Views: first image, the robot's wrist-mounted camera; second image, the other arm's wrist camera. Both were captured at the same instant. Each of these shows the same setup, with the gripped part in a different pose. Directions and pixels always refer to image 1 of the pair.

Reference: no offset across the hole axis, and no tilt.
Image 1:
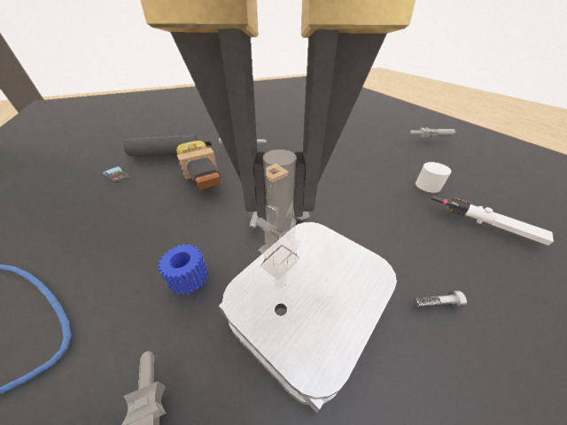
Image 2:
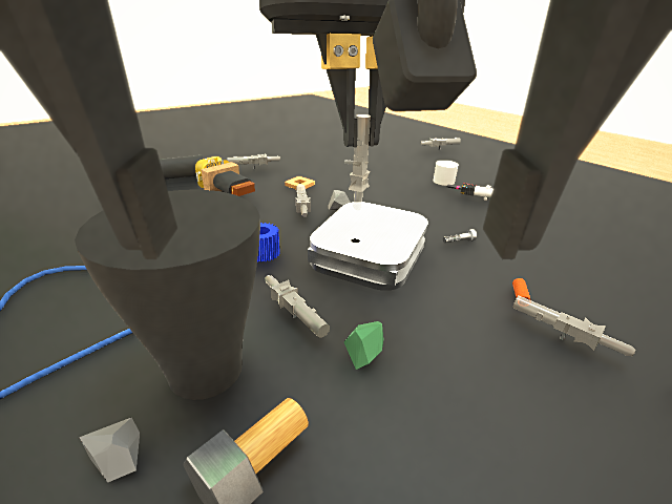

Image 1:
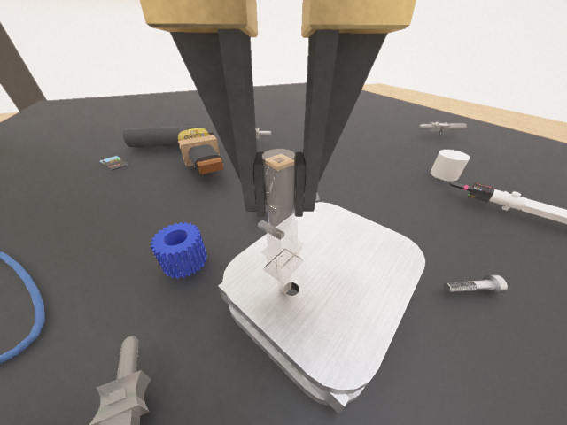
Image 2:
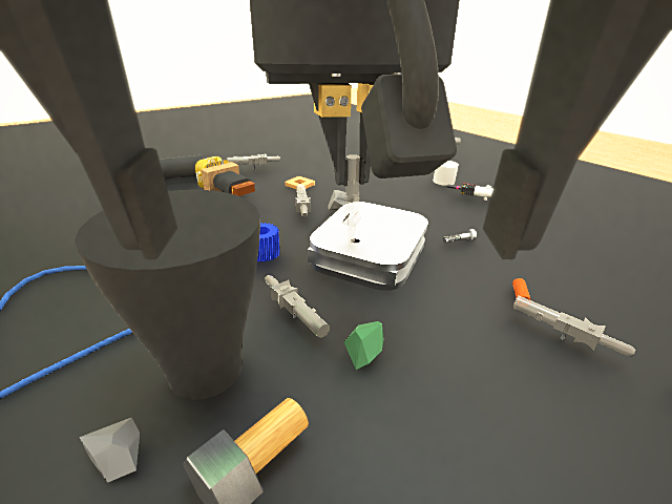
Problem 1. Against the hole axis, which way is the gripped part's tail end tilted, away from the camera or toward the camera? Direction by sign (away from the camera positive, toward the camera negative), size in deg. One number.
-0.2

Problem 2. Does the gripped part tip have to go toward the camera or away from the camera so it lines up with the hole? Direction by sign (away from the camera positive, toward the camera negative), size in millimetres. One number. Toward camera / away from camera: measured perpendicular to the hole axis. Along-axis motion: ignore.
0.2
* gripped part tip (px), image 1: [284, 288]

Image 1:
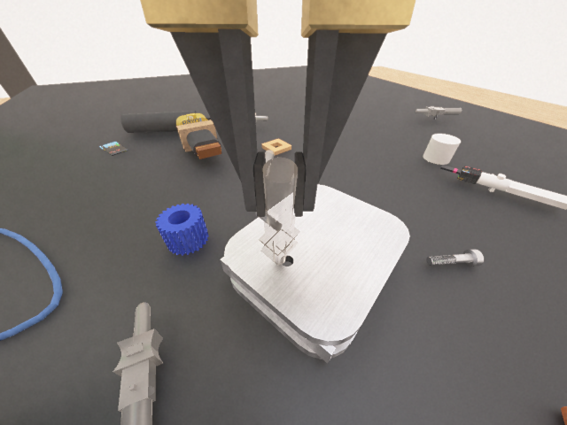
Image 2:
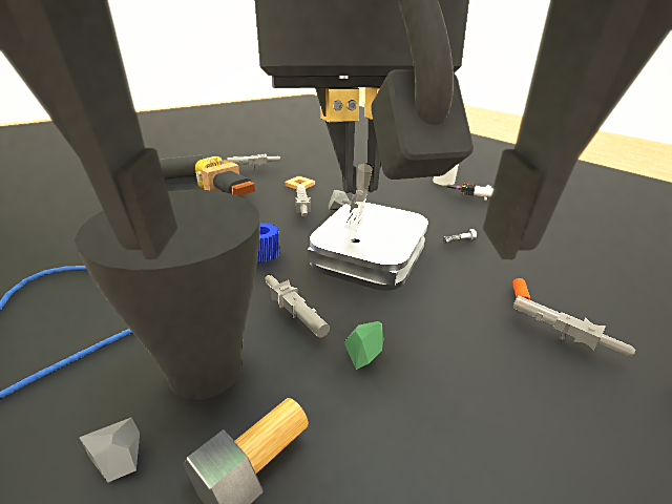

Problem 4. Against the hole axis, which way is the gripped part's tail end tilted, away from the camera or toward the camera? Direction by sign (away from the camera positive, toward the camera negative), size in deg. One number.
-15.6

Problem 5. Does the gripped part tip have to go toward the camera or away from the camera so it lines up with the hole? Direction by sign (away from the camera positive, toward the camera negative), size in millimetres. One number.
0.2
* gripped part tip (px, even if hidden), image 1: [279, 260]

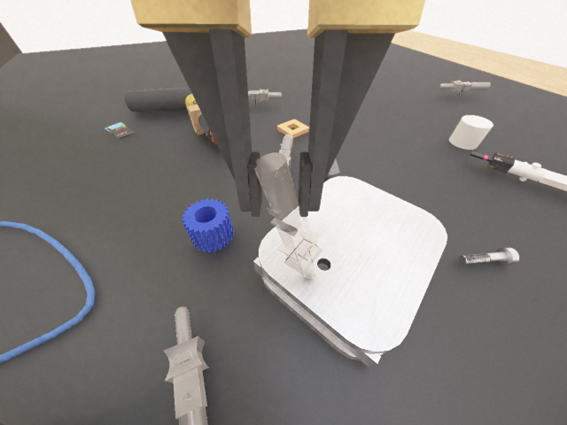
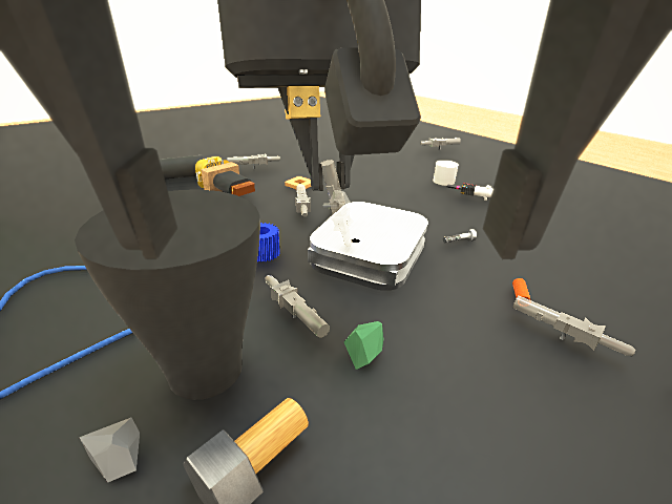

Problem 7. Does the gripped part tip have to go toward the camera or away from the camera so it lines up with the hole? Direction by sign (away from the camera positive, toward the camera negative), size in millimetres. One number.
7.5
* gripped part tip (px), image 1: [310, 275]

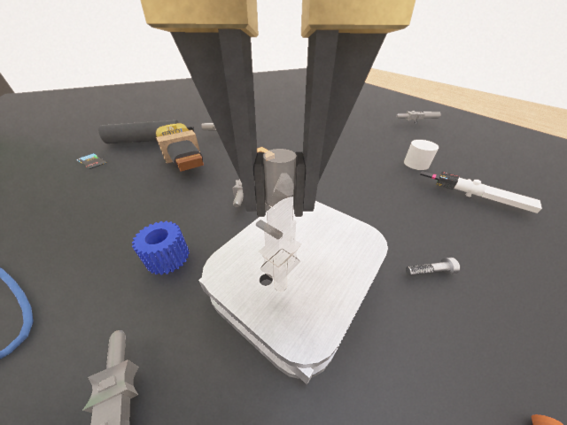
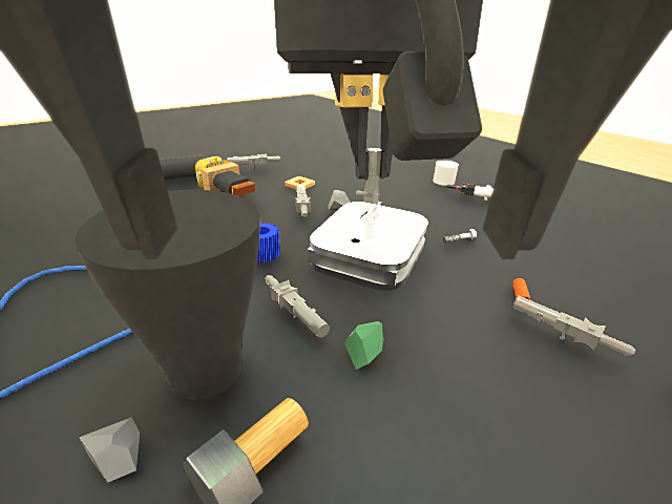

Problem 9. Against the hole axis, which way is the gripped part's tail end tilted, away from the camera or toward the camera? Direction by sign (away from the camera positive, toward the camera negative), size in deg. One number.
2.6

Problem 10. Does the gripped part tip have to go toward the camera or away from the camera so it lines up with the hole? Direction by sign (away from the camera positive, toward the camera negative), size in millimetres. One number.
8.1
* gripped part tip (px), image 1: [280, 288]
